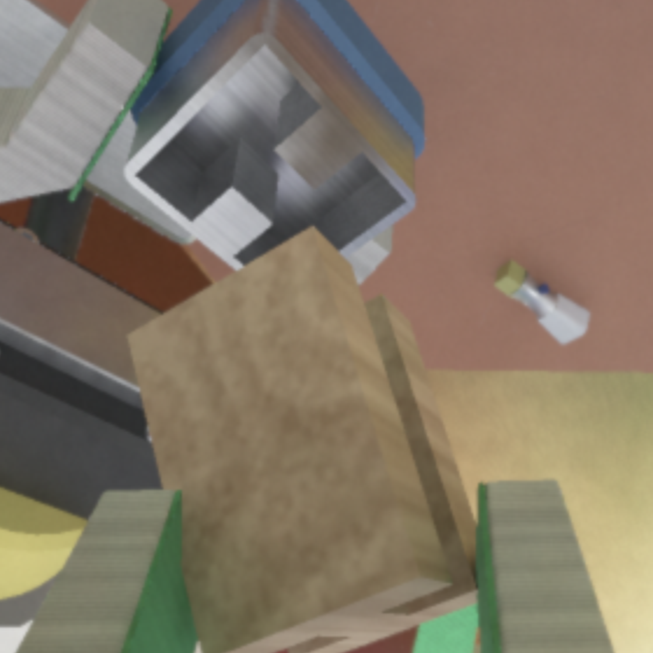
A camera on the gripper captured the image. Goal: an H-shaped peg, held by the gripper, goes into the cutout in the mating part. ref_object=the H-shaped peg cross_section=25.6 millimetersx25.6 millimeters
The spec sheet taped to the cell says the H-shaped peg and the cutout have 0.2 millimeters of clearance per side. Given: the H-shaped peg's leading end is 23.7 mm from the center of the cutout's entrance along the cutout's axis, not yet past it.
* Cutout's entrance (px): (273,188)
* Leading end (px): (279,327)
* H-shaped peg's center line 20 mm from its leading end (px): (321,473)
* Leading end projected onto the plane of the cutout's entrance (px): (292,206)
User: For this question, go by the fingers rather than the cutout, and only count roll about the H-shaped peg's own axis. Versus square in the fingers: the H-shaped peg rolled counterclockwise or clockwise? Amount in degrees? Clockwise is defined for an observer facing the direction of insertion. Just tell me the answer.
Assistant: 22° counterclockwise
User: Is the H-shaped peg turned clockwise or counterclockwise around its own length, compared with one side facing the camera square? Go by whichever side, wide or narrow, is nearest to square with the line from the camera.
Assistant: Counterclockwise
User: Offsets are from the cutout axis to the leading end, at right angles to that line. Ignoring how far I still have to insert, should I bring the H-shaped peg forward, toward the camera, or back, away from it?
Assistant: I should bring it forward.
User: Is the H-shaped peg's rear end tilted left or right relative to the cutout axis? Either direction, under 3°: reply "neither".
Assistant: Right
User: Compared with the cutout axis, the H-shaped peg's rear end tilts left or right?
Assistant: Right
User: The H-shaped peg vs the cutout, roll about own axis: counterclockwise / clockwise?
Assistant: Clockwise
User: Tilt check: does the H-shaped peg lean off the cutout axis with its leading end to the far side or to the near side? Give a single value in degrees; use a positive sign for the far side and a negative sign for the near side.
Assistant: -12
